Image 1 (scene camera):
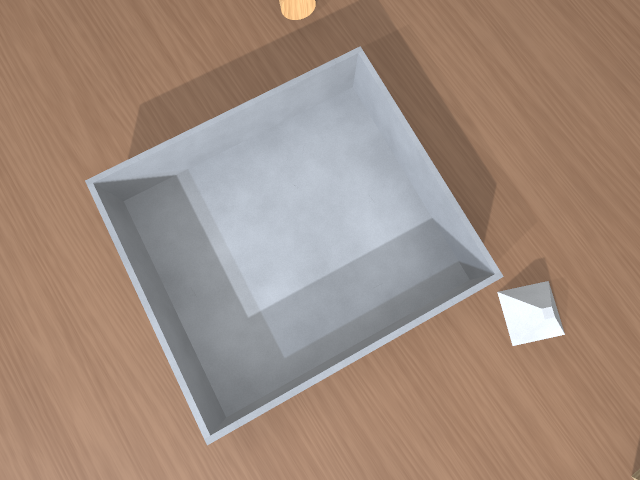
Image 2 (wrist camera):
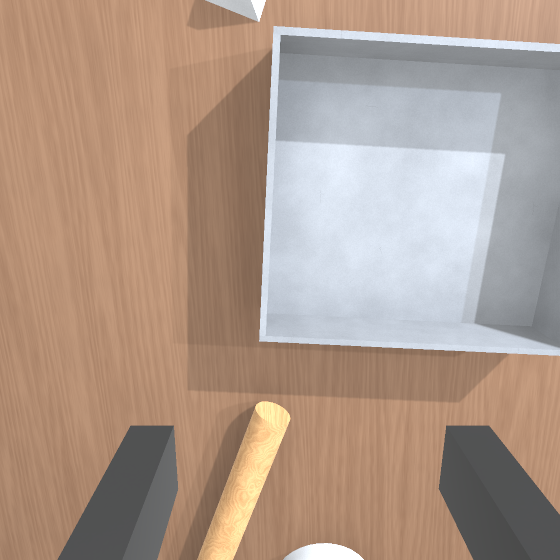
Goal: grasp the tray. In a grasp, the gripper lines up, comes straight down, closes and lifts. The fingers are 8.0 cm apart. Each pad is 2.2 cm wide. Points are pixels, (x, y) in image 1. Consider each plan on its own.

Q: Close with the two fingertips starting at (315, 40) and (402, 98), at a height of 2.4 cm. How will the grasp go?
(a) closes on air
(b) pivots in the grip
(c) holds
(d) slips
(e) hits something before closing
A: d

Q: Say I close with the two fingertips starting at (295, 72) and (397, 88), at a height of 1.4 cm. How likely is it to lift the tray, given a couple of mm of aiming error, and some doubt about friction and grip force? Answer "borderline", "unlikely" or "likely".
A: unlikely

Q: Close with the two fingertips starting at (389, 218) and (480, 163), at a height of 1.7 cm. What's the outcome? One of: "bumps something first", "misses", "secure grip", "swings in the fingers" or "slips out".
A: secure grip

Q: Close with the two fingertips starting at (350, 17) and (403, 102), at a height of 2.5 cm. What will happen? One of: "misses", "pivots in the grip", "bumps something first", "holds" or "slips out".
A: misses

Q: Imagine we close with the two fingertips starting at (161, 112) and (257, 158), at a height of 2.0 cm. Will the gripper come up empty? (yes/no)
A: no

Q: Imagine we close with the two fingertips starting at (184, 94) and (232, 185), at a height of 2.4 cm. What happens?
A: It's held firmly, and lifts cleanly.

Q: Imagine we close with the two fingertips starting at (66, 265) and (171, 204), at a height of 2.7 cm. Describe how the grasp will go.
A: It's held firmly, and lifts cleanly.

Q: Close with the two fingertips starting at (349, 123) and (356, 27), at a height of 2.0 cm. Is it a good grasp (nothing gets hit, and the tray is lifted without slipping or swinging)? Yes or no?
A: Yes

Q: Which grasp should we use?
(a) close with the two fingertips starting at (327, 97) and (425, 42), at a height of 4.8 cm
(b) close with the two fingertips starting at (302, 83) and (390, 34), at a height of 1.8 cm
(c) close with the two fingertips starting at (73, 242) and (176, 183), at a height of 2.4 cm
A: (c)
